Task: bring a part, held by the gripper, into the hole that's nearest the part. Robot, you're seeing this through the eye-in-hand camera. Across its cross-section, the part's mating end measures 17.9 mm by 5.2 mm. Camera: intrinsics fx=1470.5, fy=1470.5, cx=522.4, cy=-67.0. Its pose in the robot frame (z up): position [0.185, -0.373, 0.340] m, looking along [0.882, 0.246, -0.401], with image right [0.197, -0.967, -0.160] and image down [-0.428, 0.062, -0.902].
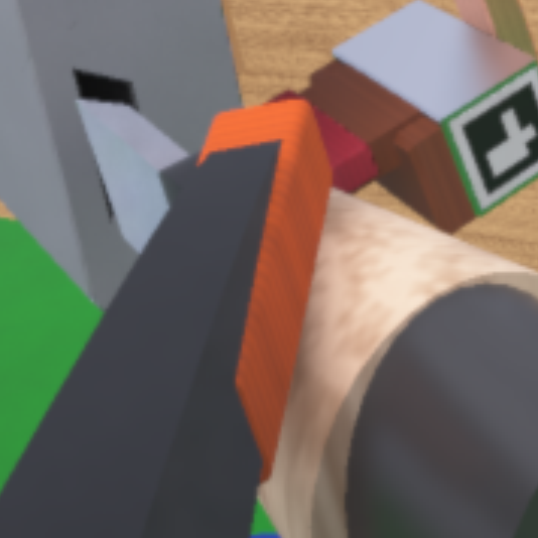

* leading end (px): (119, 156)
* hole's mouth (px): (117, 137)
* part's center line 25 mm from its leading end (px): (215, 243)
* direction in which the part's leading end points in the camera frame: [-0.59, -0.22, 0.78]
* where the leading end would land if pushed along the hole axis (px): (102, 142)
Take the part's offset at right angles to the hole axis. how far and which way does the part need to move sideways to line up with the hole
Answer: 1.8 mm right
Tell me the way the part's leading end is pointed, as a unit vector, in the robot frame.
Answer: [0.66, 0.75, -0.02]
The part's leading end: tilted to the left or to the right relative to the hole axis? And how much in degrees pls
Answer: 0°
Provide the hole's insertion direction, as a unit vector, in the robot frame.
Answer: [0.66, 0.75, -0.04]
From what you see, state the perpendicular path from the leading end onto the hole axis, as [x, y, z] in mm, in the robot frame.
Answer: [1.3, -1.2, -0.2]
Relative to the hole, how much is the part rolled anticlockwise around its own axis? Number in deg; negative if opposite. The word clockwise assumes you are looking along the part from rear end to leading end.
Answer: 5
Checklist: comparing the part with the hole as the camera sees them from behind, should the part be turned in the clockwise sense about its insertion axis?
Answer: Yes
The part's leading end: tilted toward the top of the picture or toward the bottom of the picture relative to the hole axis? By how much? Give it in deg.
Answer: 1° up
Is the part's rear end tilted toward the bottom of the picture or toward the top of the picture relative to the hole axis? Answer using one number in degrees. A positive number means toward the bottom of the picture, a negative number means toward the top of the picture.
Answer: 1
